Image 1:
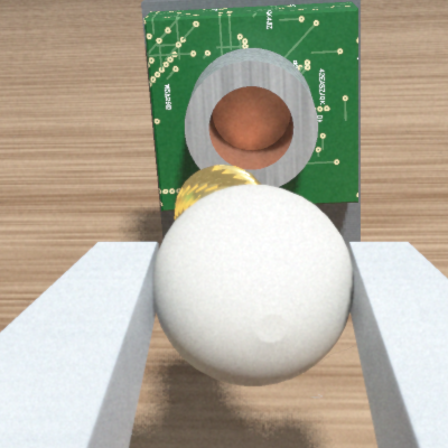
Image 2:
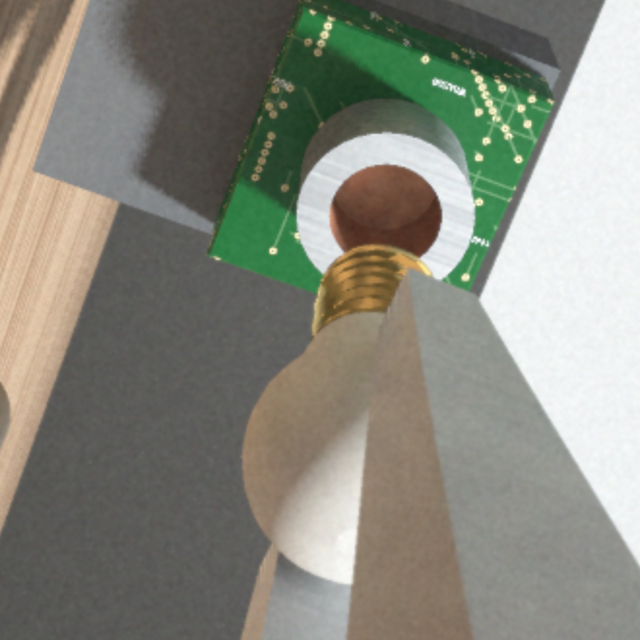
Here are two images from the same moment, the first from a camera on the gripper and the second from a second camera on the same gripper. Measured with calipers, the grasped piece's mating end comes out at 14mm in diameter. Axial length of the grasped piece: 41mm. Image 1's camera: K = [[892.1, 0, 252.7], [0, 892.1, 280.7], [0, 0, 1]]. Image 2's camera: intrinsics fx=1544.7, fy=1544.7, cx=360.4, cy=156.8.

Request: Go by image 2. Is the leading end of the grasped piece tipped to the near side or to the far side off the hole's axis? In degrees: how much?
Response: 9° to the near side

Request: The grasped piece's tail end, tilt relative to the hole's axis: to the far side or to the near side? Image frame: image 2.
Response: far side

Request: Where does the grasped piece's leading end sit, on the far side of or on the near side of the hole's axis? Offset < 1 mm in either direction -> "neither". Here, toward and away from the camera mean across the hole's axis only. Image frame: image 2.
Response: near side

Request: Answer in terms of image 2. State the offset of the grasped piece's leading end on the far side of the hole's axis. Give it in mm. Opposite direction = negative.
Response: -5.4

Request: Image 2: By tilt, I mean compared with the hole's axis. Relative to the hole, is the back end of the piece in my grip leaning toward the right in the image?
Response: No
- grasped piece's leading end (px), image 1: [220, 208]
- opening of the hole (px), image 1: [251, 128]
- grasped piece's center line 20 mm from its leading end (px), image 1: [241, 257]
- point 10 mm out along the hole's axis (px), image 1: [251, 142]
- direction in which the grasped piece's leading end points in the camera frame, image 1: [-0.16, -0.38, 0.91]
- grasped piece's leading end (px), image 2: [379, 293]
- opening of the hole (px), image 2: [385, 217]
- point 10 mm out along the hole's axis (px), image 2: [386, 246]
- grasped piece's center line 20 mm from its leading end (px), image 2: [368, 402]
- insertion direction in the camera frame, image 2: [0.00, -0.34, 0.94]
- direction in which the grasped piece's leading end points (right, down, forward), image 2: [0.06, -0.48, 0.87]
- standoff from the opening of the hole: 35.9 mm
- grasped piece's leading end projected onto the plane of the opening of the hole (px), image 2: [377, 180]
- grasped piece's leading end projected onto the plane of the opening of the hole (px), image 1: [227, 146]

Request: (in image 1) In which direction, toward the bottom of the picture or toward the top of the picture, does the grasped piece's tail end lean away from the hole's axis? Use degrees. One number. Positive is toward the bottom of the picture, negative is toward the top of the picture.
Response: 0

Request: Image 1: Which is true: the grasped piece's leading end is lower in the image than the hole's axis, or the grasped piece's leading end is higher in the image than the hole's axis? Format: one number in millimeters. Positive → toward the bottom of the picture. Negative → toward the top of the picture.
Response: 3.3

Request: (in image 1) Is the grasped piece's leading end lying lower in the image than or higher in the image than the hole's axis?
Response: lower

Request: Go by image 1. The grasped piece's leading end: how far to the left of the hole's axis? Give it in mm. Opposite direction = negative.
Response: 4.4

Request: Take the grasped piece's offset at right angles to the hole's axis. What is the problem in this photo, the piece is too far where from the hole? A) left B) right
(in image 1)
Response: A
